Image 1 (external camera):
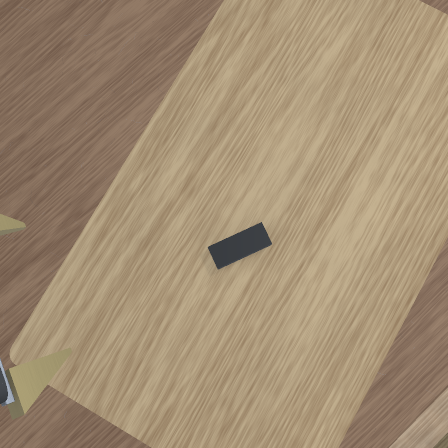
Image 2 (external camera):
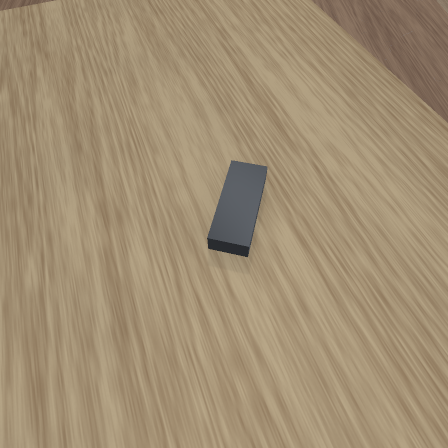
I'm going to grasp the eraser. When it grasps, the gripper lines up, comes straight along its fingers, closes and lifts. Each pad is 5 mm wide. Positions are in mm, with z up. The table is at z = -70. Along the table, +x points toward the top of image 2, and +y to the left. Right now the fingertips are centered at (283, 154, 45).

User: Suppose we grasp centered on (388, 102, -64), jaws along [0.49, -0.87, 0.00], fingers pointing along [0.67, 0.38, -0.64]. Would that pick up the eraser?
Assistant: No.
